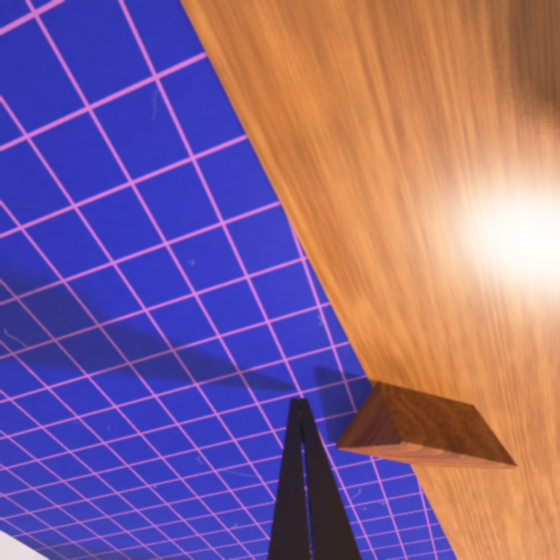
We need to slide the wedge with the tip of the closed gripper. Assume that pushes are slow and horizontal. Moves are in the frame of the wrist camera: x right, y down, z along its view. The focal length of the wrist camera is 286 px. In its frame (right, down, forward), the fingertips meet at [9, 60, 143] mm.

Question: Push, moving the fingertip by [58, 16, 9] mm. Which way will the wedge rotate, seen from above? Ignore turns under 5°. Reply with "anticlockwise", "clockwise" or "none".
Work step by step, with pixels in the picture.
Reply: The push goes from [298, 400] to [407, 423].
In the picture, it goes mostly right.
The center of mass is at [417, 435]. Projected to the push's height, it's at [412, 425].
The push's line passes through the center of mass.
Pushing right, through the center of mass, slides it with almost no turn.
Answer: none
